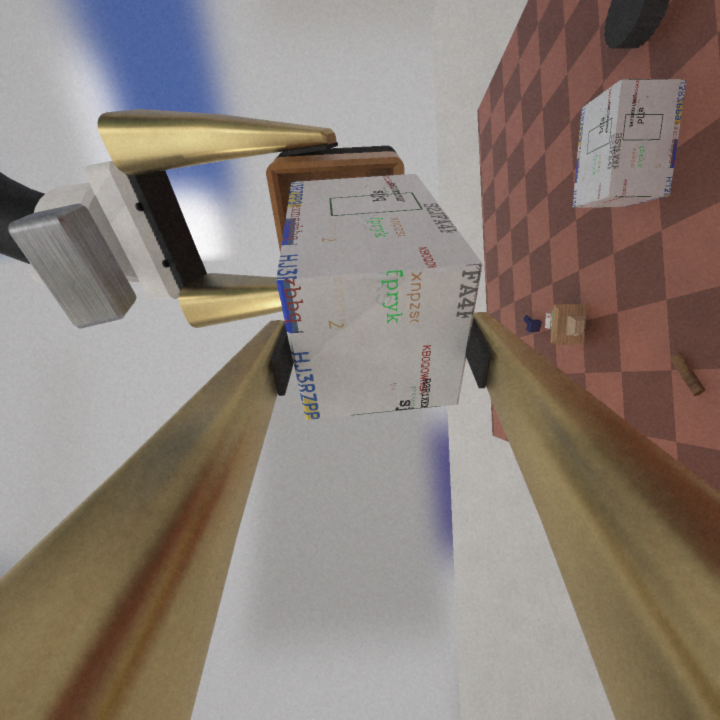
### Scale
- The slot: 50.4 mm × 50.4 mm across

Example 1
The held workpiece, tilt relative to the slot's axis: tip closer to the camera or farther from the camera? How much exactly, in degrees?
Closer, 4.0°
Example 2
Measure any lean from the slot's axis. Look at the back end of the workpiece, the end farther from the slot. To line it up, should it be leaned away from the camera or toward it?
Toward it
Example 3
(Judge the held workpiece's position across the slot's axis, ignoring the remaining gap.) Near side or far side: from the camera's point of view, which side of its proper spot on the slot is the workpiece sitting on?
Near side
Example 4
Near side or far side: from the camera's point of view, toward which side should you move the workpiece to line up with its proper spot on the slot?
Far side
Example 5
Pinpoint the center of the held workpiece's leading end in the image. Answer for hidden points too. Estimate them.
[357, 237]
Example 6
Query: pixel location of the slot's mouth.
[340, 230]
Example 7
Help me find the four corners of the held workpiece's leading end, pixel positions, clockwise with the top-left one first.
[294, 183], [413, 175], [409, 281], [310, 289]
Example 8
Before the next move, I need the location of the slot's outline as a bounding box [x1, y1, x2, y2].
[276, 168, 394, 283]
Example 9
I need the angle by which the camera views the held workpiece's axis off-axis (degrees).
22.8°
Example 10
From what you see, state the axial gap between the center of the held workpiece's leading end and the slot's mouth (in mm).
12 mm
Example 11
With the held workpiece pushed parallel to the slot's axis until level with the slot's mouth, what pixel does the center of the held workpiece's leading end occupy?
[356, 228]
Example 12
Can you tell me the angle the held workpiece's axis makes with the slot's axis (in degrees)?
5.3°
